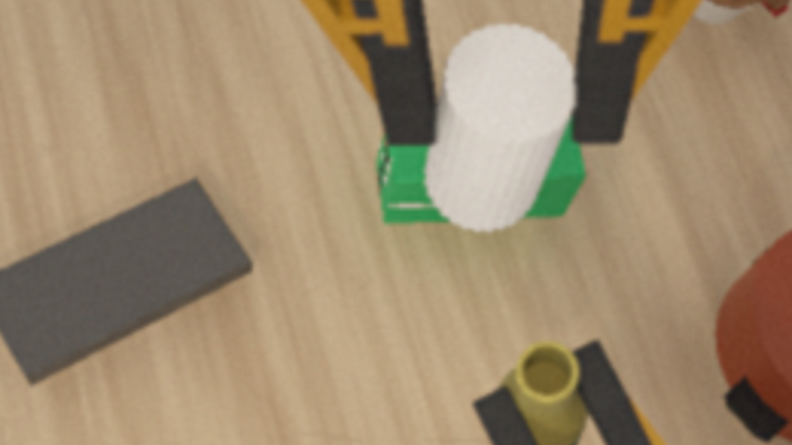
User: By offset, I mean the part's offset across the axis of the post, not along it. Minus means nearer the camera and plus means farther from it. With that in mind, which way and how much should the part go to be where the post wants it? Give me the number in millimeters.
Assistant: -28 mm

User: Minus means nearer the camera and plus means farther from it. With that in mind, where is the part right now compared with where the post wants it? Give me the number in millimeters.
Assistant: +28 mm

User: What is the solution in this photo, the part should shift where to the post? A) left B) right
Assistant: B

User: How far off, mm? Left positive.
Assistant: 11 mm

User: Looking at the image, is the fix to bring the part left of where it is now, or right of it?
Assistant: The fix is to bring it right.

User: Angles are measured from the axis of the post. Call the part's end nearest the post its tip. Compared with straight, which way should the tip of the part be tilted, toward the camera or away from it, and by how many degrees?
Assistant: Away from the camera, 4°

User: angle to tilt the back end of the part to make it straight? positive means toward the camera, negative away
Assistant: +4°

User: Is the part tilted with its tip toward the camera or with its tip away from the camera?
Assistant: It's tilted 4° with its tip toward the camera.

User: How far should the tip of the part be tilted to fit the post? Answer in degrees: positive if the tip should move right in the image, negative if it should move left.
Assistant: +9°

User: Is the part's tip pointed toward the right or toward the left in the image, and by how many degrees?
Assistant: Toward the left, 9°

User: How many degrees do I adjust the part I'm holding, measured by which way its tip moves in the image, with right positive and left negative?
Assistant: 9°
